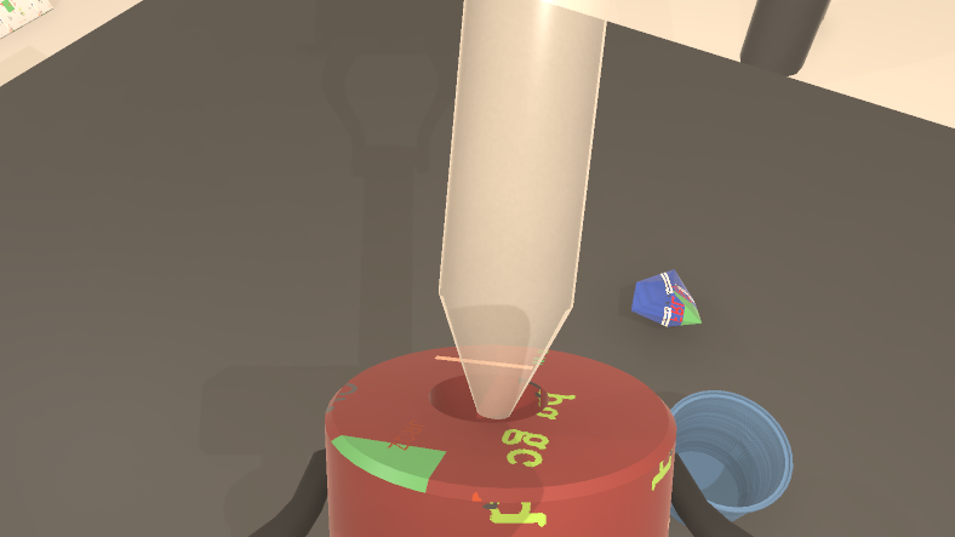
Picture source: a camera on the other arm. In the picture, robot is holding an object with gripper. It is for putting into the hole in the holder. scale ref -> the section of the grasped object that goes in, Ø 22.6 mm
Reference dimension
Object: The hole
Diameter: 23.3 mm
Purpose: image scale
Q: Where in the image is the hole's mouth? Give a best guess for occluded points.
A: (488, 395)
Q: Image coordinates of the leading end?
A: (493, 412)
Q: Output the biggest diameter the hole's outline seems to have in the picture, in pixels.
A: 120 px
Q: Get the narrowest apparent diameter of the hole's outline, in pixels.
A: 49 px
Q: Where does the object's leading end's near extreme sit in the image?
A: (493, 419)
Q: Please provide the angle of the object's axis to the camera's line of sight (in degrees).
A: 69°
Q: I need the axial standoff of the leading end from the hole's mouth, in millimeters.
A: 2.6 mm
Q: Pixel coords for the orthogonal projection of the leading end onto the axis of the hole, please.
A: (488, 383)
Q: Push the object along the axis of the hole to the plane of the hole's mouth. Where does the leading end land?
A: (493, 427)
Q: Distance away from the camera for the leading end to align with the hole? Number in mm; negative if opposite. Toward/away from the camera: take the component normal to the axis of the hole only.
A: 13.2
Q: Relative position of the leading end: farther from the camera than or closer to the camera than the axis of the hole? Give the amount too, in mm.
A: closer, 13.2 mm
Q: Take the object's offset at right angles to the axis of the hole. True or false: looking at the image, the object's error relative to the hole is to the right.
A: True
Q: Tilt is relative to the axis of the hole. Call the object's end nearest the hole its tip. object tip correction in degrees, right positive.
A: 5
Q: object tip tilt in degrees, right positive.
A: -5
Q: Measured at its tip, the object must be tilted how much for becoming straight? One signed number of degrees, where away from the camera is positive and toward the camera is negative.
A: +4°
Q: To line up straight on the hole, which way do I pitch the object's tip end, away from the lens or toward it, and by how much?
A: Away from the lens, 4°
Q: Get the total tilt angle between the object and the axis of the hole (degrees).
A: 6°
